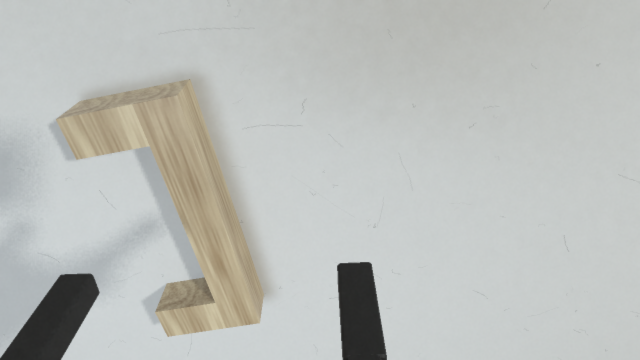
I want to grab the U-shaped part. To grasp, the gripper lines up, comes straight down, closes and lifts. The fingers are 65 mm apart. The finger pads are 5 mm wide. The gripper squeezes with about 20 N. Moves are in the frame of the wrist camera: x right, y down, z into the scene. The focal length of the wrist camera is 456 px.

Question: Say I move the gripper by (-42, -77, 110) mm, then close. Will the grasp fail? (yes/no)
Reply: yes
